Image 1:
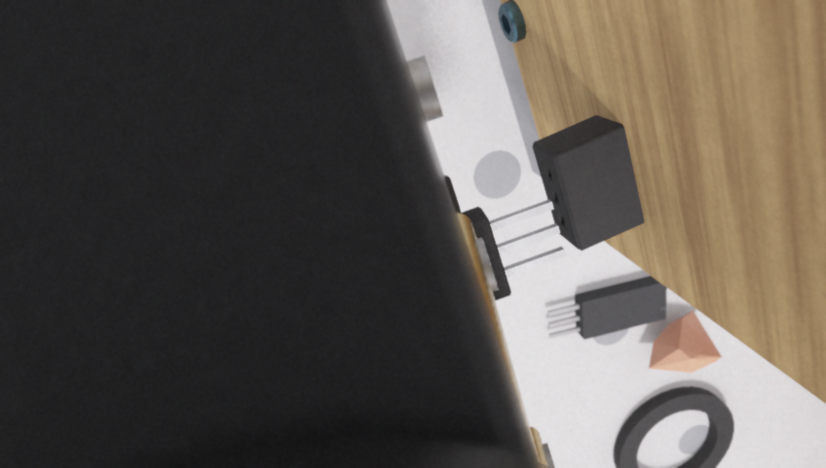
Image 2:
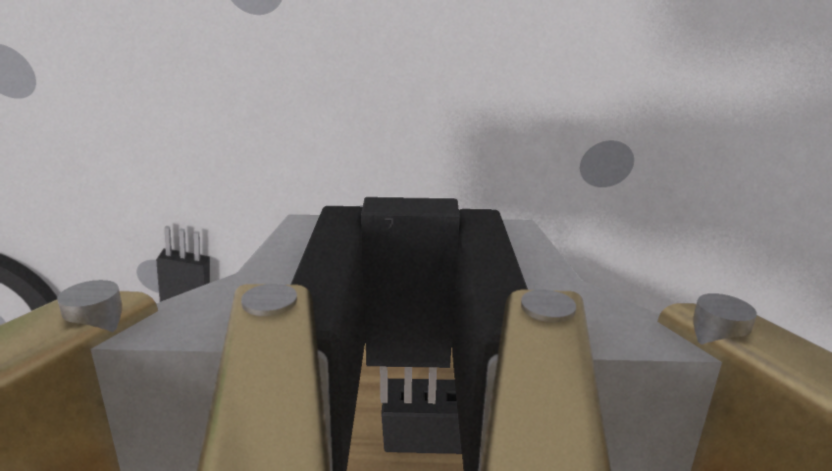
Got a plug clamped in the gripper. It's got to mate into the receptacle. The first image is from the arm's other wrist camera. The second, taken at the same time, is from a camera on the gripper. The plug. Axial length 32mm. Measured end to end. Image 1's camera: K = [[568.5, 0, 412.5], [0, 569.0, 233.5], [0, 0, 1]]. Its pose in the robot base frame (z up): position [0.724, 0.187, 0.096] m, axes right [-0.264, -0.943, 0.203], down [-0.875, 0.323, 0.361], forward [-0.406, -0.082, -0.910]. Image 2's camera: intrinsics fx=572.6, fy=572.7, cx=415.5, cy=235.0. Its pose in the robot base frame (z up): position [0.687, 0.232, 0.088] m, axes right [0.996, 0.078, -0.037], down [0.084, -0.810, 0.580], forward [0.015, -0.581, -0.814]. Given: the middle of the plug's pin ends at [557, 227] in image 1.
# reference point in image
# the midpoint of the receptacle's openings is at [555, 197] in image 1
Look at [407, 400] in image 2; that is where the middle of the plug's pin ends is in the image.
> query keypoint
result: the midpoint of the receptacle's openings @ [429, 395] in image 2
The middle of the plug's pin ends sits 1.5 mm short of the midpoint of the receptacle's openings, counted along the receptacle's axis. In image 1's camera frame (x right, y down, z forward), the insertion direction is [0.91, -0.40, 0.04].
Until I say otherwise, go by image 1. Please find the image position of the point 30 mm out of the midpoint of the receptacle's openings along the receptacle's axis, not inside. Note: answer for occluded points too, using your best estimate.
[343, 290]
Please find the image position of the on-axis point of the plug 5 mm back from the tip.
[521, 241]
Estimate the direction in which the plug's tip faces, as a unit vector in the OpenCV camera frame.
[0.94, -0.34, -0.03]
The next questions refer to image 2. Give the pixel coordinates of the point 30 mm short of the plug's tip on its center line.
[410, 222]
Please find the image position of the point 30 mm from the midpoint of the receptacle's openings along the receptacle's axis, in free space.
[429, 234]
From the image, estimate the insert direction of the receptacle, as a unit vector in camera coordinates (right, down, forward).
[0.01, 0.81, 0.58]
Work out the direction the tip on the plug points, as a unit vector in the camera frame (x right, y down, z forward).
[-0.02, 0.86, 0.50]
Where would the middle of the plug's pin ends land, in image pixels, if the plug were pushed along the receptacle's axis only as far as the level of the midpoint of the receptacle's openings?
[408, 406]
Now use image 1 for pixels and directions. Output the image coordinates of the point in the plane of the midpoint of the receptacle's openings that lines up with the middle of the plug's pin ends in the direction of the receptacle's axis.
[567, 223]
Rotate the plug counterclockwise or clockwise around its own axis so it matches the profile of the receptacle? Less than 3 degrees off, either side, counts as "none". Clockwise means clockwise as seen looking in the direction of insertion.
none
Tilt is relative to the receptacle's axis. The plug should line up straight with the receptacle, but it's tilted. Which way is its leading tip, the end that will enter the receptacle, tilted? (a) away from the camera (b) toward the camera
b
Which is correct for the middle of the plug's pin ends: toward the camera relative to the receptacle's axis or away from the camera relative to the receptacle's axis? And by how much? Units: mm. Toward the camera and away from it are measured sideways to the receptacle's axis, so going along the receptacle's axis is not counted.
toward, 0.4 mm
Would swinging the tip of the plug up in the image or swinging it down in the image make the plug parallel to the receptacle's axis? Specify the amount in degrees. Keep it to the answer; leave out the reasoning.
up, 4 degrees
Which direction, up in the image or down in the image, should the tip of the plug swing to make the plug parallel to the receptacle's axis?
up
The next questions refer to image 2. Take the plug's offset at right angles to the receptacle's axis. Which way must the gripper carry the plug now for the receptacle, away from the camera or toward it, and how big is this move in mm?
Away from the camera, 2.0 mm.
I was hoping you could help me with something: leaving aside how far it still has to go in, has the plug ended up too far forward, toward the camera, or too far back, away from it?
forward
